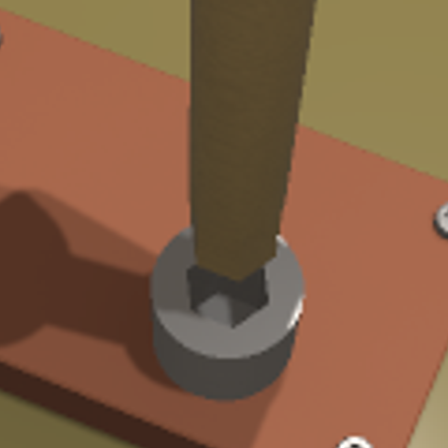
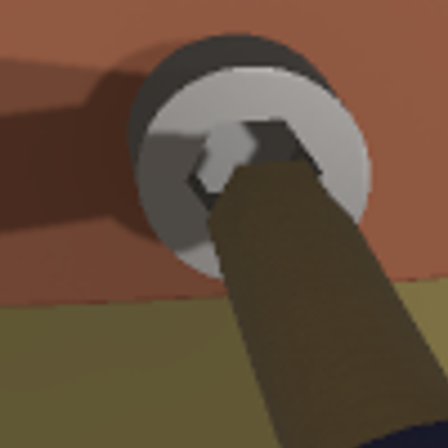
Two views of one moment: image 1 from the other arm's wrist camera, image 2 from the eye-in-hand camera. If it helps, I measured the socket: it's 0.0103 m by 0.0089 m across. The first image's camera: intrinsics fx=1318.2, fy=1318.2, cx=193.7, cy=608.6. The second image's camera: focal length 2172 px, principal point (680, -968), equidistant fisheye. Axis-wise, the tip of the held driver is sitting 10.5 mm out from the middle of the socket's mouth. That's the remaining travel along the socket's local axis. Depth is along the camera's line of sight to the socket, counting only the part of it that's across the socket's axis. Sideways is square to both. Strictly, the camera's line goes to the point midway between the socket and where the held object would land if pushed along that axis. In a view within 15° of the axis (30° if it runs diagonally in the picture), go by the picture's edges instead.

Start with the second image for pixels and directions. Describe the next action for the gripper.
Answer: It's lined up and straight, so slide it straight in.
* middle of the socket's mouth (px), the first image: (227, 286)
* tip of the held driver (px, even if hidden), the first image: (232, 242)
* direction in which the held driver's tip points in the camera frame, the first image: [-0.01, 0.23, 0.97]
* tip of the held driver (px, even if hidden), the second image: (274, 215)
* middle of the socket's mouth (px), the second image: (254, 176)
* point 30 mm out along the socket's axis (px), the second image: (309, 297)
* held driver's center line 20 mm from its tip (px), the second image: (312, 301)
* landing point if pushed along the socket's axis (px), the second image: (257, 178)
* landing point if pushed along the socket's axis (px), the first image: (228, 288)
